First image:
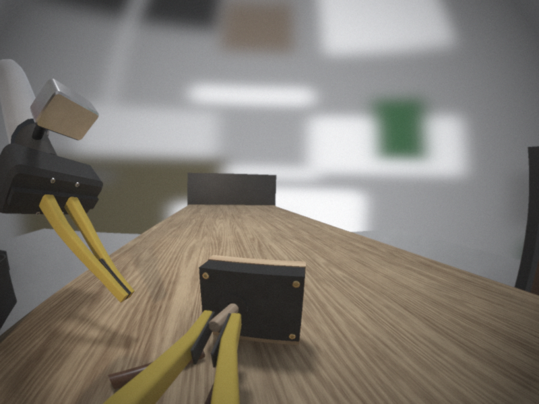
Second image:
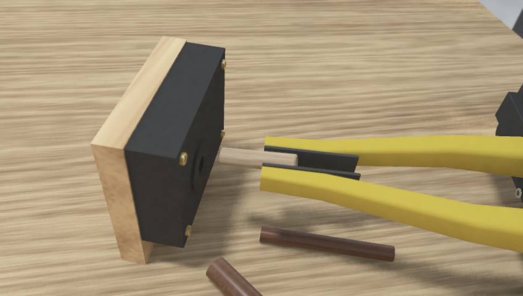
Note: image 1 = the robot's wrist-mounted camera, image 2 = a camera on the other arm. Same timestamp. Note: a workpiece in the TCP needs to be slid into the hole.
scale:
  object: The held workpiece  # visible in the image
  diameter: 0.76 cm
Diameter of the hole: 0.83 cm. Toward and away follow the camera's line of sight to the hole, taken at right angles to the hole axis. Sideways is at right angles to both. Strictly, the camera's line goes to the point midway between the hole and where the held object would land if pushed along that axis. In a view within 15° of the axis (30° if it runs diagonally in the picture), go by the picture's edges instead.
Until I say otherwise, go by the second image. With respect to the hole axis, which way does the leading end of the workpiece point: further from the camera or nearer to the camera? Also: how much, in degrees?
Further, 9.1°
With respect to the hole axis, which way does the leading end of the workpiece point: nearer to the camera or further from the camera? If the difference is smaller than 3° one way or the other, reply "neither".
Further
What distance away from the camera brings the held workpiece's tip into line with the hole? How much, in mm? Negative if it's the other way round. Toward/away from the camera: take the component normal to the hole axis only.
1
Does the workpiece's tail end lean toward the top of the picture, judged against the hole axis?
Yes
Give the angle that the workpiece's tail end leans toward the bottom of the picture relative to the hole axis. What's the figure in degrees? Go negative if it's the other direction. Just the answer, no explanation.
-3.7
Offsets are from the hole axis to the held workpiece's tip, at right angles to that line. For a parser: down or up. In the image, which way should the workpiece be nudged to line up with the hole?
down
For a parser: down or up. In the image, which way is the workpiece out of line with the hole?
up
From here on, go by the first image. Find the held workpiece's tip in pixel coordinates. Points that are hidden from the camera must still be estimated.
(233, 308)
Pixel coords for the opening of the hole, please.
(232, 307)
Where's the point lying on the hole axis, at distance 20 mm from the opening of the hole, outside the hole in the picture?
(223, 321)
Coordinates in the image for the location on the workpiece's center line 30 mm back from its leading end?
(215, 325)
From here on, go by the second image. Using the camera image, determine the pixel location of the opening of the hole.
(201, 165)
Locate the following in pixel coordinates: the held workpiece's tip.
(221, 156)
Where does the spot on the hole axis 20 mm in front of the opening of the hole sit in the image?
(247, 173)
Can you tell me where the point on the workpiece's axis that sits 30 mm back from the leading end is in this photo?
(291, 163)
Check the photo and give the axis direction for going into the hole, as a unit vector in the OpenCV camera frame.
[-0.98, -0.17, 0.07]
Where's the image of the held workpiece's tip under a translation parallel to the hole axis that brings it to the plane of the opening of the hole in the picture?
(203, 152)
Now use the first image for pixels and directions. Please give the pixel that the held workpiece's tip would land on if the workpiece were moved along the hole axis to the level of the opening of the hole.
(236, 303)
